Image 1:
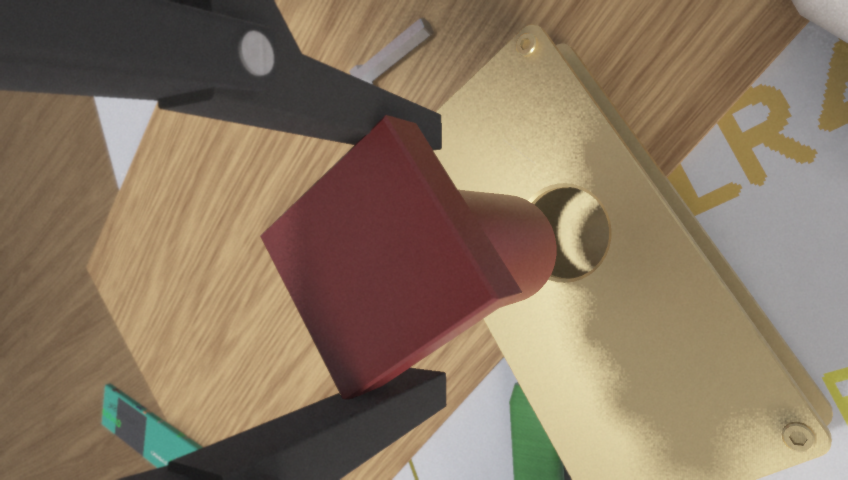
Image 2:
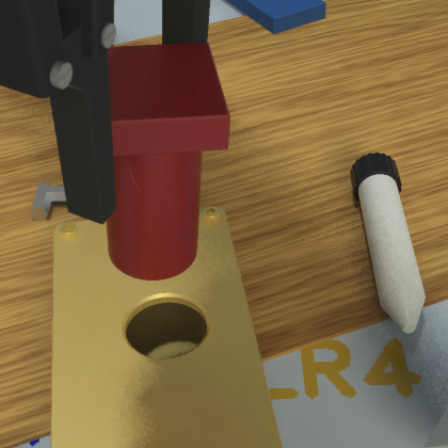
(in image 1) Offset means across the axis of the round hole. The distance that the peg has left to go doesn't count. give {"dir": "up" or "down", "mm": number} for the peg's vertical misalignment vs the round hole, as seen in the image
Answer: {"dir": "down", "mm": 3.2}
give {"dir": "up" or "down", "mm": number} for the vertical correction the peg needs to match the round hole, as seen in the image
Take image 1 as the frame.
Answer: {"dir": "up", "mm": 3.2}
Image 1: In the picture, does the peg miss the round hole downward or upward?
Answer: It misses downward in the picture.
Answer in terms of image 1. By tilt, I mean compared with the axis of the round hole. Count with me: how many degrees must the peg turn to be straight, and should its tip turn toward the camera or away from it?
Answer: 5 degrees, toward the camera.
